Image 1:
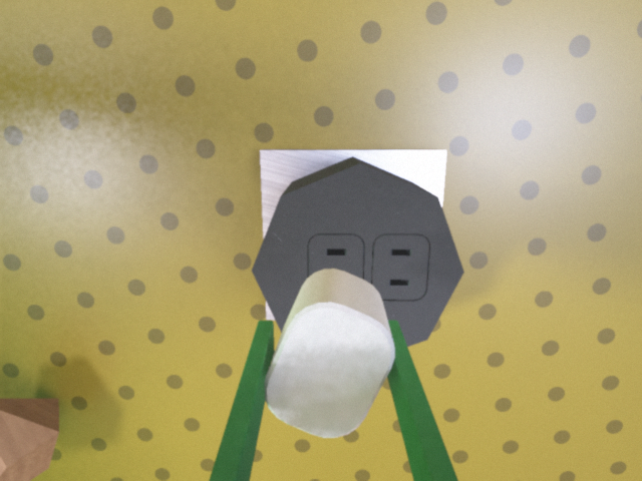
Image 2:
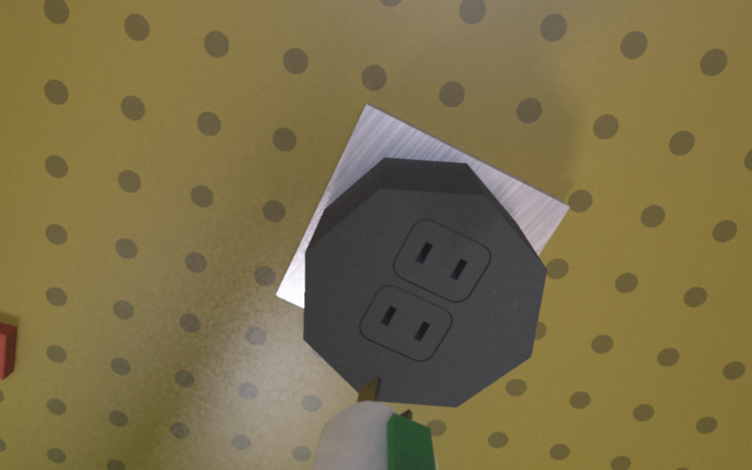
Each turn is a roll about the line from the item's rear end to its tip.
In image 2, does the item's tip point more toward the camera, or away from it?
Away
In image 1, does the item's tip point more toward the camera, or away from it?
Away
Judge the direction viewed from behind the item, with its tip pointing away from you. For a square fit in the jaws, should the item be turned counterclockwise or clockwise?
Counterclockwise
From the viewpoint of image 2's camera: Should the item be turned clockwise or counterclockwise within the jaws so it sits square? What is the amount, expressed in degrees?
24° counterclockwise
